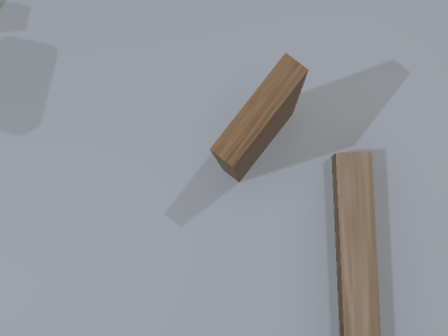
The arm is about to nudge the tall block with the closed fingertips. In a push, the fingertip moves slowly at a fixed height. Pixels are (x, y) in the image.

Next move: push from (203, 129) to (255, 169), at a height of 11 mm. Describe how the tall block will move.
It slides, and turns counterclockwise by about 40° (seen from above).
